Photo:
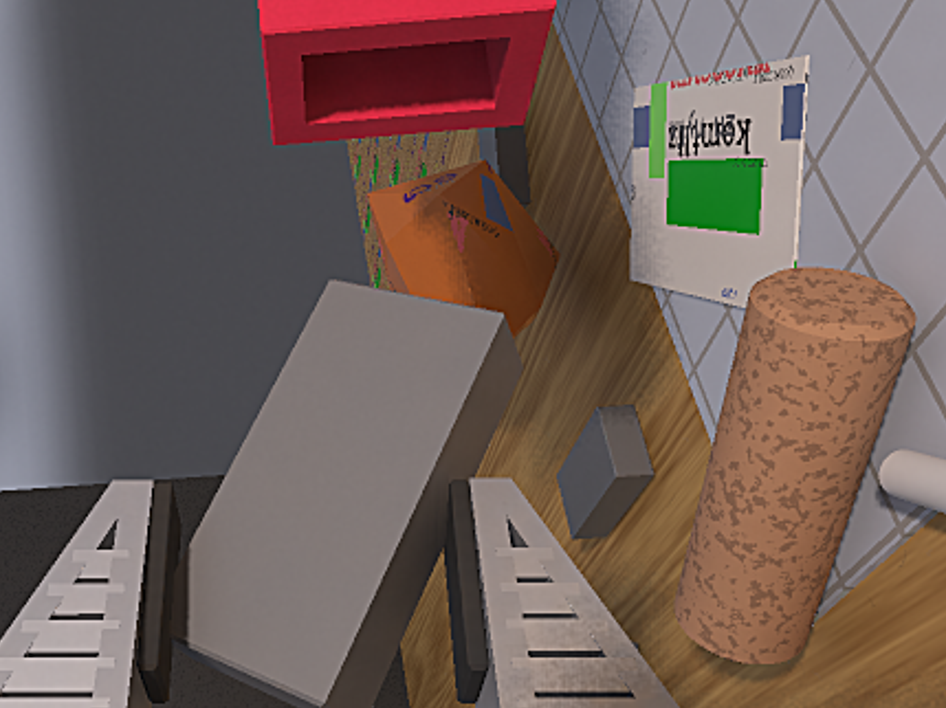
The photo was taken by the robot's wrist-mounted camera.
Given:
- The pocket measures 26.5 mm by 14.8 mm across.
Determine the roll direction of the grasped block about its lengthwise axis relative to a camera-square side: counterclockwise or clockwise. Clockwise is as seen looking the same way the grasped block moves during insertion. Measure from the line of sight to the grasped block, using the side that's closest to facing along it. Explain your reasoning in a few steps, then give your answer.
Across its tip, its midline runs from [349, 303] to [512, 338]
Square to the camera, that would run from [345, 281] to [510, 359]
So it's rolled about 28° counterclockwise
Answer: counterclockwise
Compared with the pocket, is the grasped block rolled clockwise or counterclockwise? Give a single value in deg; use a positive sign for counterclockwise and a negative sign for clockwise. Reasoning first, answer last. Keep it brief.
Across its tip, its midline runs from [349, 303] to [512, 338]
Matched to the pocket, that would run from [344, 286] to [512, 354]
So it's rolled about 21° counterclockwise
Answer: +21
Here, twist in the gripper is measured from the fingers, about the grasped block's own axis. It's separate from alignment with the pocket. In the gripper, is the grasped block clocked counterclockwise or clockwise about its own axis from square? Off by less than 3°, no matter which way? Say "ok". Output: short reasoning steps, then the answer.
Across its tip, its midline runs from [349, 303] to [512, 338]
Square in the fingers, that would run from [344, 285] to [512, 355]
So it's rolled about 22° counterclockwise
Answer: counterclockwise
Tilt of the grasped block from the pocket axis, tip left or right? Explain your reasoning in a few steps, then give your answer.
Tip at [427, 320]
30 mm back along its center line: [322, 535]
If it were straight, that would be at [455, 561]
The difference has a component of 128.7 px left
At about 8.86 px/mm, that's 128.7 / 8.86 = 14.5 mm
Its back end leans asin(14.5 / 30) = 29° that way, so its tip points right
Answer: right
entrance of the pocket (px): [402, 82]
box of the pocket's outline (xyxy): [301, 36, 510, 124]
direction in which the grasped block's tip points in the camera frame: [0.44, -0.84, 0.31]
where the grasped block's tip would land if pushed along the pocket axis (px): [399, 83]
